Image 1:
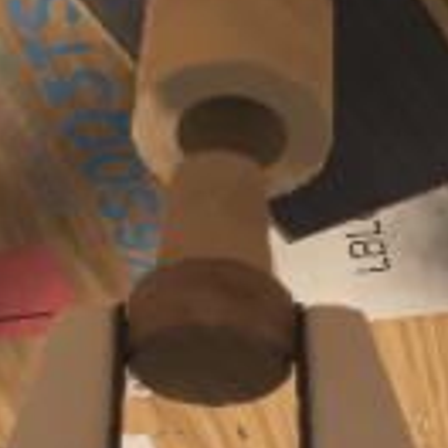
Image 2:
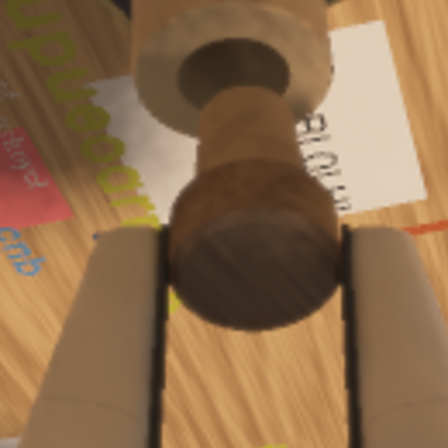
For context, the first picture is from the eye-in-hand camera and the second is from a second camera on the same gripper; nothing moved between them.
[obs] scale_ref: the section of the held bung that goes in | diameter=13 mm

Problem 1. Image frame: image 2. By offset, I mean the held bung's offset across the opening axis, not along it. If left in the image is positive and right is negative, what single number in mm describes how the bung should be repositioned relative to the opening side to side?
+1.2 mm

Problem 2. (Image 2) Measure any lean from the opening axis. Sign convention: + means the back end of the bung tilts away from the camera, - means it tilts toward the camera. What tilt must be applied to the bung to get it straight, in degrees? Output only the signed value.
+8
